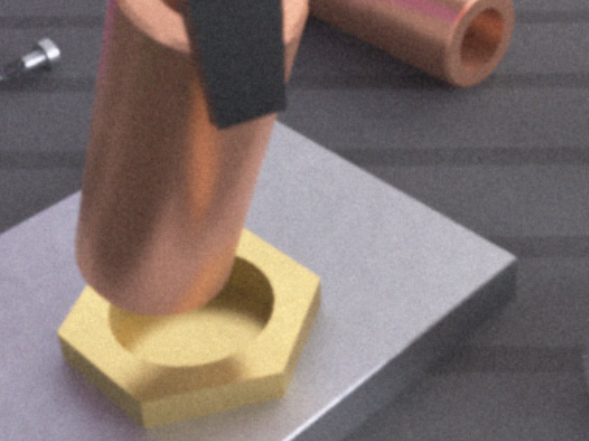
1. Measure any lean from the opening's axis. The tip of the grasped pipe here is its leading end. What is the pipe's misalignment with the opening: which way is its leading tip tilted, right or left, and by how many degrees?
Left, 12 degrees

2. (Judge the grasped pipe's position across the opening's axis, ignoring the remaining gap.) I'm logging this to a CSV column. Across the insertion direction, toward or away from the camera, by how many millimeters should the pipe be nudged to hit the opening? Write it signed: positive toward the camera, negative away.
-5.2

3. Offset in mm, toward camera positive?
5.2 mm

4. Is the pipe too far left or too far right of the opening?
left

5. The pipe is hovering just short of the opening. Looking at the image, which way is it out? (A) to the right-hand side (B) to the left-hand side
B

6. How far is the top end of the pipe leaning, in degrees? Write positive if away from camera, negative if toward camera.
-14°
